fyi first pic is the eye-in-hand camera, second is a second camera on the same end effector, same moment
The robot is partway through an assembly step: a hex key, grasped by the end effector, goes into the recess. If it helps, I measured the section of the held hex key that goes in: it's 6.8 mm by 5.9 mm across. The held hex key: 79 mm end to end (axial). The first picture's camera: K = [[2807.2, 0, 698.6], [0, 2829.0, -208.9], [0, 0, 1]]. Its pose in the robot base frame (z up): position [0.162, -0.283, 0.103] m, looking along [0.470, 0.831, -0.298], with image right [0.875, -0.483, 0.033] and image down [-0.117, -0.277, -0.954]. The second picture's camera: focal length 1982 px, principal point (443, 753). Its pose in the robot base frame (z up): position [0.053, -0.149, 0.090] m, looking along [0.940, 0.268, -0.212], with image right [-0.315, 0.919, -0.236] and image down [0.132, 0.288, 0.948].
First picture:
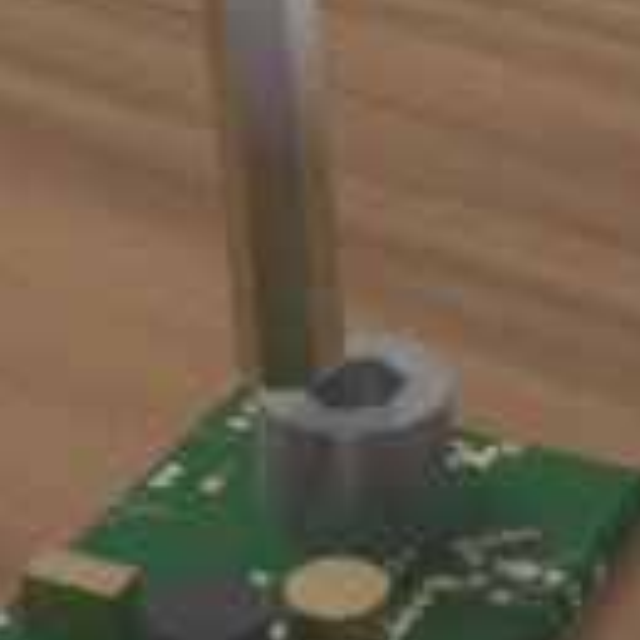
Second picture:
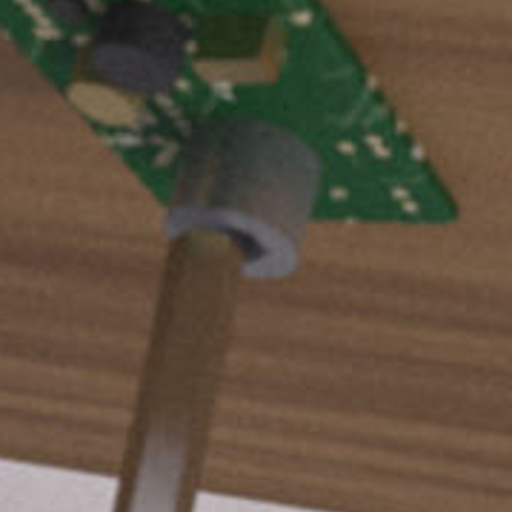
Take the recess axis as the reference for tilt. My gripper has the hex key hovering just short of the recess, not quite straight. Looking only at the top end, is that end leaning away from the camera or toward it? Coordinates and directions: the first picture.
Away from the camera.
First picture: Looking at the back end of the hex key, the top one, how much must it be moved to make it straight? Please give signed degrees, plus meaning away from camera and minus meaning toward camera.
-2.3°
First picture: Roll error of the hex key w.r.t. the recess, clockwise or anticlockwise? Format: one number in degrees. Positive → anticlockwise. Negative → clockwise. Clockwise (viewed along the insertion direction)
-3.0
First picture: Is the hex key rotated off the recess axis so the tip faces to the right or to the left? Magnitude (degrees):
4.2 deg right
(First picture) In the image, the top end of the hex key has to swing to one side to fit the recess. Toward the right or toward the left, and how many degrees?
Toward the right, 4.2°
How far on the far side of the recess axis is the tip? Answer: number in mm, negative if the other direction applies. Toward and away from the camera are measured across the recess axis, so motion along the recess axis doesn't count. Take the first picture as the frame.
-4
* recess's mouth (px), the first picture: (354, 383)
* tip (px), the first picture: (293, 372)
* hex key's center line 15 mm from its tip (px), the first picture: (272, 147)
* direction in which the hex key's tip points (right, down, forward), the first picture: [0.05, 0.96, 0.27]
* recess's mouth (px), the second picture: (230, 242)
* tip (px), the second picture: (208, 243)
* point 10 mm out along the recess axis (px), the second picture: (201, 342)
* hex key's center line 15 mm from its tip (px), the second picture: (176, 400)
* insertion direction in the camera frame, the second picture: [0.24, -0.95, 0.21]
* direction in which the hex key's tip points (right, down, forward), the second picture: [0.16, -0.96, 0.24]
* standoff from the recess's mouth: 3 mm
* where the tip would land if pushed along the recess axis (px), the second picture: (218, 211)
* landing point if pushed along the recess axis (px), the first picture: (293, 417)
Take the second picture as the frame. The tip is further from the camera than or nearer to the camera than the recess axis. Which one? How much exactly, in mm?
5 mm nearer
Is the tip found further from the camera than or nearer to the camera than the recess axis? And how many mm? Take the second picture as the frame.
5 mm nearer
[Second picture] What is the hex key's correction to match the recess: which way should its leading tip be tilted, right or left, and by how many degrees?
Right, 4.0 degrees
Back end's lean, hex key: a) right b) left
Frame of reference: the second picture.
a
